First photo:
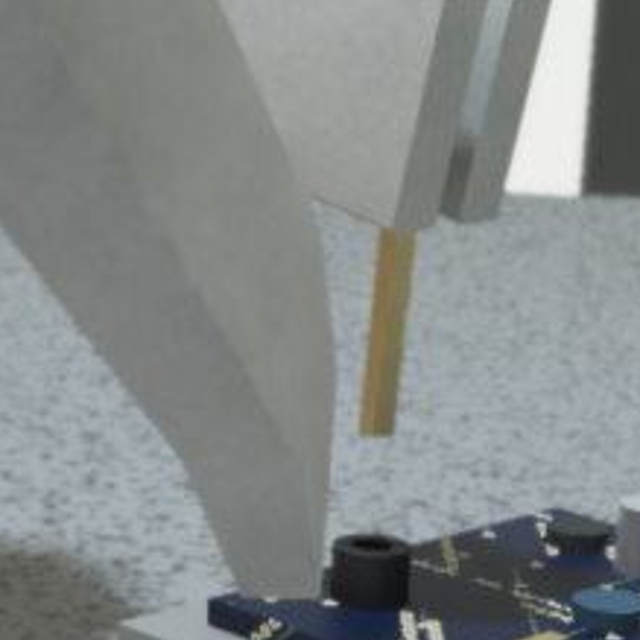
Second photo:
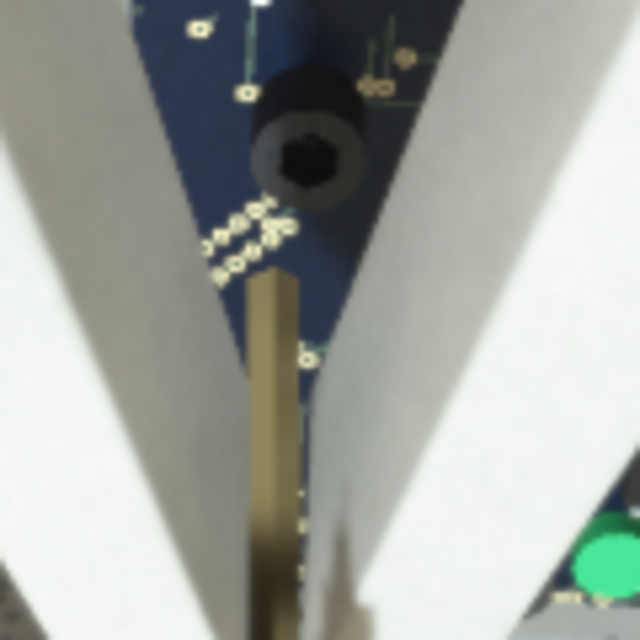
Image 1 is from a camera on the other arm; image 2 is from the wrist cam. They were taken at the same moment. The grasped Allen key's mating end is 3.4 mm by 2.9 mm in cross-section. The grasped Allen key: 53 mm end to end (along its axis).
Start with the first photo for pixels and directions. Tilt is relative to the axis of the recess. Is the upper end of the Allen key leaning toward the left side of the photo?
No
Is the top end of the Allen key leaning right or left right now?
Right
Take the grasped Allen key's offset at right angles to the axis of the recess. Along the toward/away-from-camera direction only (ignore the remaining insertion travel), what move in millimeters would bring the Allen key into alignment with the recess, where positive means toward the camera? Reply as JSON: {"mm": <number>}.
{"mm": -2.5}
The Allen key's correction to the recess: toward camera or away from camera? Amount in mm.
Away from camera, 2.5 mm.
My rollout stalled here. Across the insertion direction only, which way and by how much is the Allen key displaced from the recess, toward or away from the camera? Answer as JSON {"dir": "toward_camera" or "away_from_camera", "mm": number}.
{"dir": "toward_camera", "mm": 2.5}
